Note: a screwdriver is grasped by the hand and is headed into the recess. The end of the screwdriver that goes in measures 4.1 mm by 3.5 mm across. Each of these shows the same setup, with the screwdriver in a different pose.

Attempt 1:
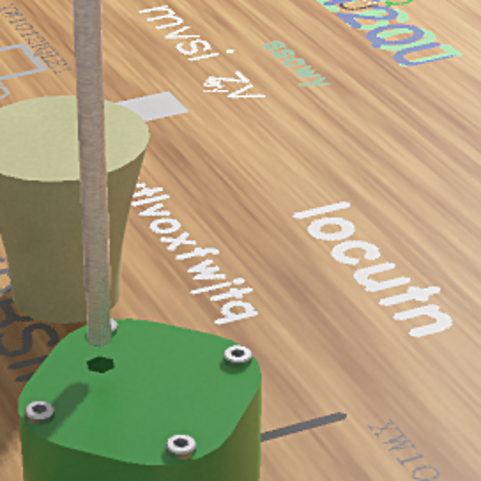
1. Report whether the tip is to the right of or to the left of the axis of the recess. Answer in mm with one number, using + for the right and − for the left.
0.0

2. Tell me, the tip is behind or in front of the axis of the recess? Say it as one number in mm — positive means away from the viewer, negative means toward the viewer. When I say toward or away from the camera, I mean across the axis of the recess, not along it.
0.0

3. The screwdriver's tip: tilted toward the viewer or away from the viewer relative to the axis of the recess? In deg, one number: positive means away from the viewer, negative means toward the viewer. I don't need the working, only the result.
0

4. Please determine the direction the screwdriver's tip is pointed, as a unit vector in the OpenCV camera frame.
[0.06, 0.86, 0.52]

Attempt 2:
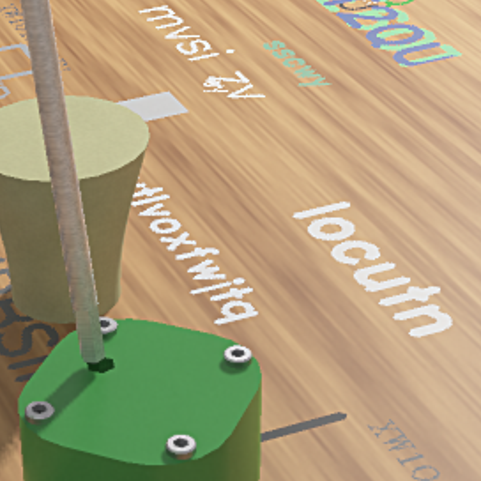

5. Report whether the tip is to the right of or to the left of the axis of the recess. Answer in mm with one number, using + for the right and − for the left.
-1.1

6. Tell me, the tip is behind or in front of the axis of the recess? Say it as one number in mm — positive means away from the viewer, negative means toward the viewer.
-0.3

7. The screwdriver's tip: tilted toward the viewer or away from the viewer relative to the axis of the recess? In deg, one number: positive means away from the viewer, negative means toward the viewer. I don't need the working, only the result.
-1

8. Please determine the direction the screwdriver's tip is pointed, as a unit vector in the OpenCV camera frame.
[0.16, 0.86, 0.49]

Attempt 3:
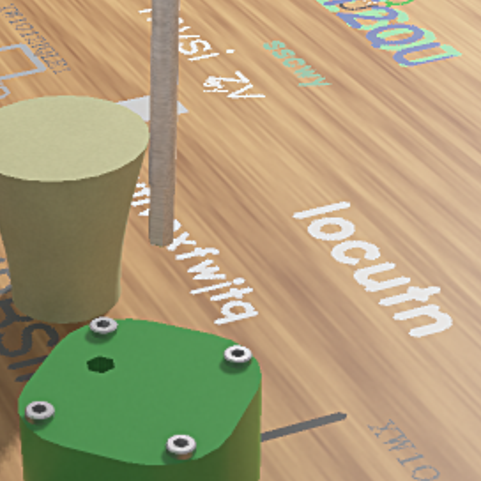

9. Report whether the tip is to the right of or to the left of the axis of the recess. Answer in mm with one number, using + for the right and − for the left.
9.9

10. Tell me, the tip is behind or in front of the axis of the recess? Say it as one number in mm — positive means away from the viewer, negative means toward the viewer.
-0.1

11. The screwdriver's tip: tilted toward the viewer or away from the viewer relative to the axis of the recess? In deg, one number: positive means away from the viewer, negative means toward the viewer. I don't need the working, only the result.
-2

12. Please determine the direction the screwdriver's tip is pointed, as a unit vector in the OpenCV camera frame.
[0.03, 0.87, 0.49]
